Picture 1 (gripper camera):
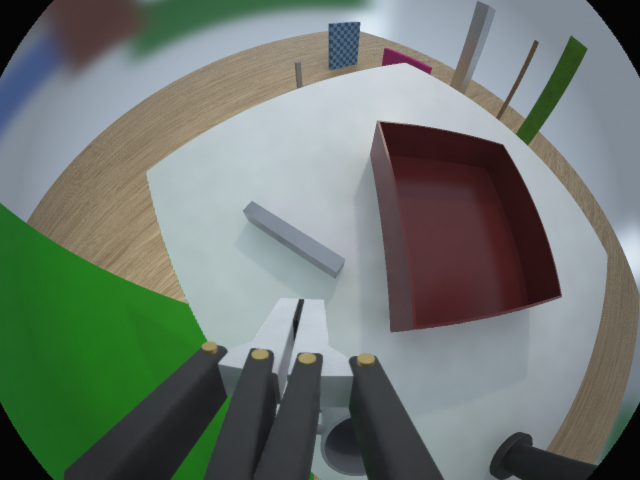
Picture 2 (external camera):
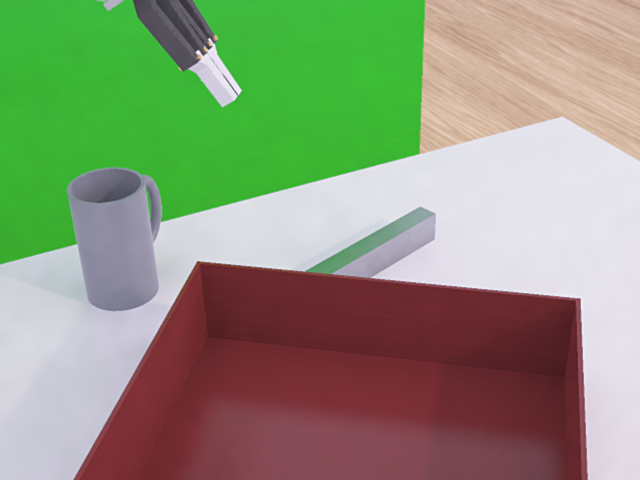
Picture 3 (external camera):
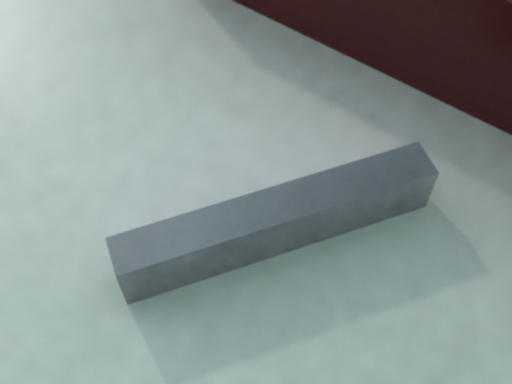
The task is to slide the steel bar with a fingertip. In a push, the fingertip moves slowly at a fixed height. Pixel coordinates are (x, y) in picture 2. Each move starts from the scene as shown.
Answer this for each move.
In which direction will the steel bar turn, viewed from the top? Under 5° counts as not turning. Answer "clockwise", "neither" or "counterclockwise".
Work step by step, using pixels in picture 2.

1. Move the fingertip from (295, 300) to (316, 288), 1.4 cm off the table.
Center of mass: (373, 254)
The line of the push goes through the center of mass.
That leaves almost no lever to turn it.
Answer: neither

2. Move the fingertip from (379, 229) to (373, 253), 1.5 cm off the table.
Center of mass: (373, 254)
The line of the push goes through the center of mass.
The fingertip meets that side 54° from head-on, so it slides along it, and the force ends up left of the center of mass.
That turns it clockwise.
Answer: clockwise
